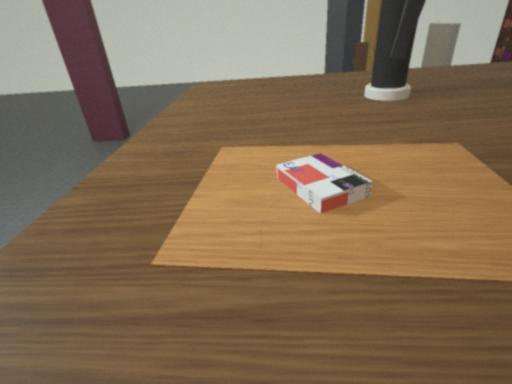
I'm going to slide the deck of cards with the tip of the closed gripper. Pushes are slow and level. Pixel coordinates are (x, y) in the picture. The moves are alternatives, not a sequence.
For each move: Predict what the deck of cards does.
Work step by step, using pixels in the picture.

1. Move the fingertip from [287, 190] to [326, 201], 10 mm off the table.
Center of mass: [320, 179]
Looking along the push, its line passes 39 mm right of the center of mass.
Pushing on the right turns it counterclockwise.
Answer: It slides, and turns counterclockwise by about 15° (seen from above).

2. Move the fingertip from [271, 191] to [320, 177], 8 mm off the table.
Center of mass: [320, 179]
Looking along the push, its line passes 5 mm left of the center of mass.
Pushing on the left turns it clockwise.
Answer: It slides, and turns clockwise by about 15° (seen from above).
